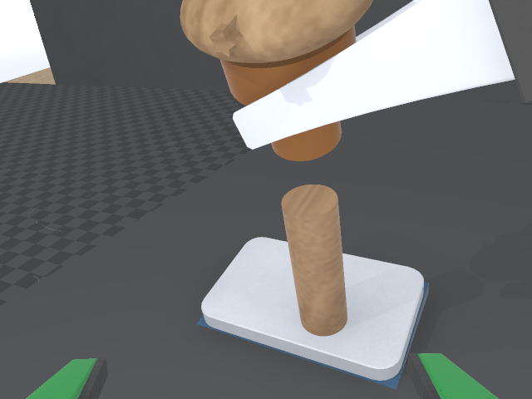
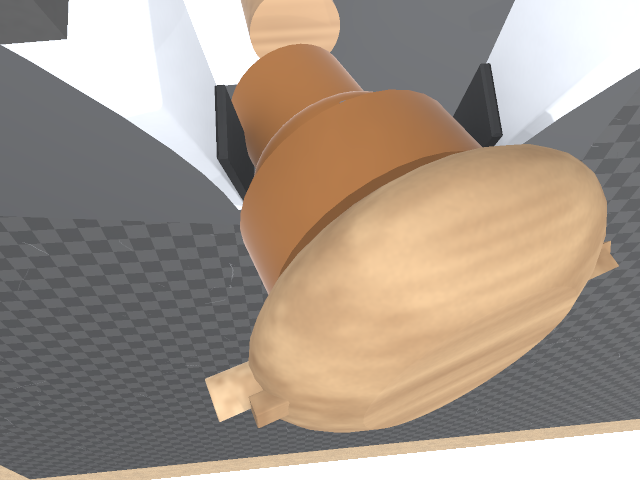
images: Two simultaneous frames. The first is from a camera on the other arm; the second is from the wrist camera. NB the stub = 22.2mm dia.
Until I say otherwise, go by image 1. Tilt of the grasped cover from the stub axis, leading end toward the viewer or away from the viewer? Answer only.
away
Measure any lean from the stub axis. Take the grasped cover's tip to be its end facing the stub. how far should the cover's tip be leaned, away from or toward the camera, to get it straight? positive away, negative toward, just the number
-12°
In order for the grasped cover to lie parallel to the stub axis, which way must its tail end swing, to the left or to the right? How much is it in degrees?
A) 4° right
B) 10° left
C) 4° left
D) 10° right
A
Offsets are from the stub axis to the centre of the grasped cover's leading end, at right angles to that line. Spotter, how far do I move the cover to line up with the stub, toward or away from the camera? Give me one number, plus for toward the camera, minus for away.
+6.1 mm
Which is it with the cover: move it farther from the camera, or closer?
Move it closer to the camera, 6.1 mm.
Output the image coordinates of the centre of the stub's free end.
(309, 200)
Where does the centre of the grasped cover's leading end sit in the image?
(306, 137)
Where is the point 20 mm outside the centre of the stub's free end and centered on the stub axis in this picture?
(303, 156)
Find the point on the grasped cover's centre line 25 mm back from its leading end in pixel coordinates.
(294, 80)
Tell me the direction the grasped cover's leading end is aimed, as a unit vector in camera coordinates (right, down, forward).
[0.23, 0.66, 0.71]
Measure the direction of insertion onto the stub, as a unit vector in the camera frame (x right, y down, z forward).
[0.16, 0.81, 0.57]
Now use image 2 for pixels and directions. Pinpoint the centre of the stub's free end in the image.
(295, 31)
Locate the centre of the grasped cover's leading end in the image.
(289, 101)
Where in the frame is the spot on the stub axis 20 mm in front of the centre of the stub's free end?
(313, 81)
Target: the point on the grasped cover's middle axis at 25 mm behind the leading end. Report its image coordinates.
(342, 178)
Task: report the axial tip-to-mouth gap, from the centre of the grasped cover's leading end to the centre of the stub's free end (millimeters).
24.3
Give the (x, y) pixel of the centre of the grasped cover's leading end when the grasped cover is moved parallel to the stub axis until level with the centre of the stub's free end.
(270, 38)
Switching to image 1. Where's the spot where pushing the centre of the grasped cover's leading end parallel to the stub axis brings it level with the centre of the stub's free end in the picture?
(312, 190)
